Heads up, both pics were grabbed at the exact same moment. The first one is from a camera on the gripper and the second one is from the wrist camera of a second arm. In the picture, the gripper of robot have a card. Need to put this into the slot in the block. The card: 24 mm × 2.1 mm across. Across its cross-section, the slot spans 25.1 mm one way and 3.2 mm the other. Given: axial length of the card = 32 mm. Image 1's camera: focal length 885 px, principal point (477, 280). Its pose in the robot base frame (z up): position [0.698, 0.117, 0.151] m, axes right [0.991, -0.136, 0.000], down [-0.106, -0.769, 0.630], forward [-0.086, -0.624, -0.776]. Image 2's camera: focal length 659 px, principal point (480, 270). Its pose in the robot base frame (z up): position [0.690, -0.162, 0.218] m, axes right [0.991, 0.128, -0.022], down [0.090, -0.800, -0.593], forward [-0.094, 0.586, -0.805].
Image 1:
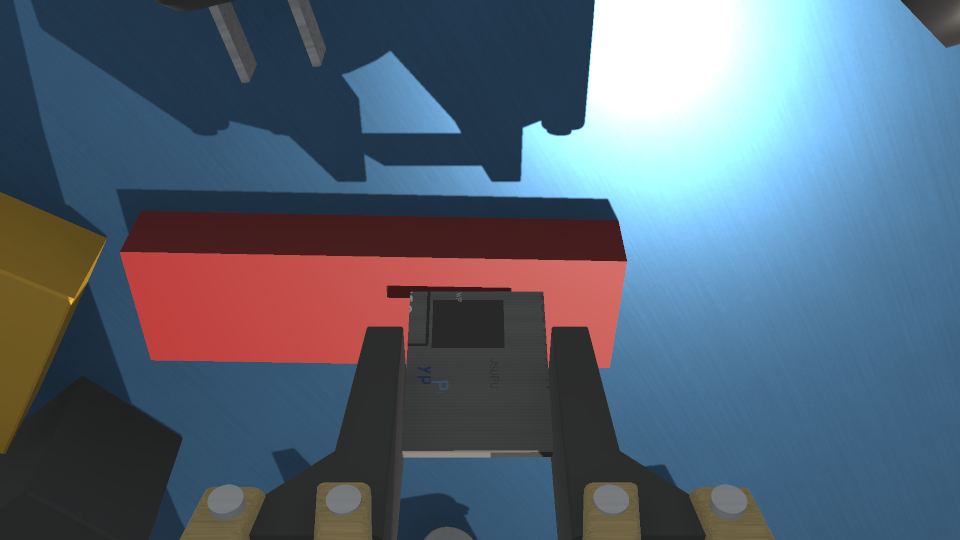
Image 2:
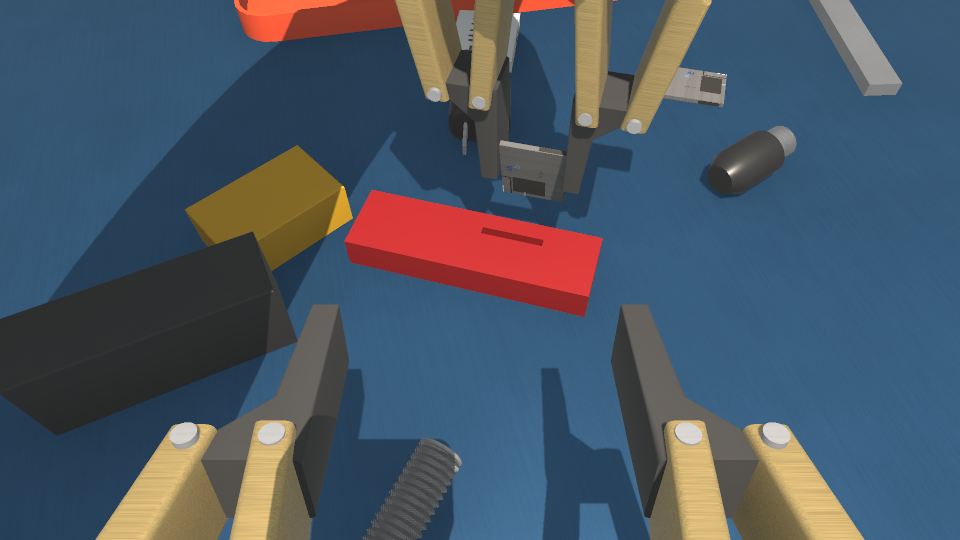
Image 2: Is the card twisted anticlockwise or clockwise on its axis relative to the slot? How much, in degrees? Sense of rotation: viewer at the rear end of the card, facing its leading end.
anticlockwise, 1 degree
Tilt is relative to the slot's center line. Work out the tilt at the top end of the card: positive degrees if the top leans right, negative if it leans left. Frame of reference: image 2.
-2°
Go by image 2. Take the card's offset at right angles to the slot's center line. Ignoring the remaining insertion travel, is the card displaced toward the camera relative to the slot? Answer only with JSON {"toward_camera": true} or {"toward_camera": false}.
{"toward_camera": false}
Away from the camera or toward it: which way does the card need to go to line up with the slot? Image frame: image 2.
toward
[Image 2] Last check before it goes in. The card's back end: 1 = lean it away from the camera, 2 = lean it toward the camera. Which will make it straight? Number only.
1
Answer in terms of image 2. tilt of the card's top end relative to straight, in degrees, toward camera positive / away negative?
+13°
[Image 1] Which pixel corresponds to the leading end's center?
(476, 294)
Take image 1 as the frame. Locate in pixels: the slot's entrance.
(449, 292)
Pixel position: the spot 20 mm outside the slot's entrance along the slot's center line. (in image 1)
(446, 362)
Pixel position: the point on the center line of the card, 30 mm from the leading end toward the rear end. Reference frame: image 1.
(477, 443)
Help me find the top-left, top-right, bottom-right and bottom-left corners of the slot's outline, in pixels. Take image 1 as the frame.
(386, 285), (511, 287), (510, 299), (387, 297)
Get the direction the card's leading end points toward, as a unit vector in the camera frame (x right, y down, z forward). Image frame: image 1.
[0.00, -0.79, 0.62]
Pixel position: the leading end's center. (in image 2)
(533, 194)
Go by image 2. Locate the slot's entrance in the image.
(512, 236)
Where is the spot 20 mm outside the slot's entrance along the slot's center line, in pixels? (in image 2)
(513, 202)
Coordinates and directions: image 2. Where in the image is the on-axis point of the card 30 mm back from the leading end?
(533, 151)
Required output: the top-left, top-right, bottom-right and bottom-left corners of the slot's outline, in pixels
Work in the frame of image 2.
(483, 227), (543, 240), (541, 246), (480, 232)
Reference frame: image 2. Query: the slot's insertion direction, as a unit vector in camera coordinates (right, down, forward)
[0.02, 0.59, 0.80]
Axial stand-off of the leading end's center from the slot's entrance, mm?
14.0 mm
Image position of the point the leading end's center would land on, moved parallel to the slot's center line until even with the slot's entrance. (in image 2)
(532, 218)
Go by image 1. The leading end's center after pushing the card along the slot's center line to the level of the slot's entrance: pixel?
(476, 248)
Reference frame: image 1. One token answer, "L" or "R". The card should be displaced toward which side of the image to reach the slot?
L
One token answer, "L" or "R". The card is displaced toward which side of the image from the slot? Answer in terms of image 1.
R
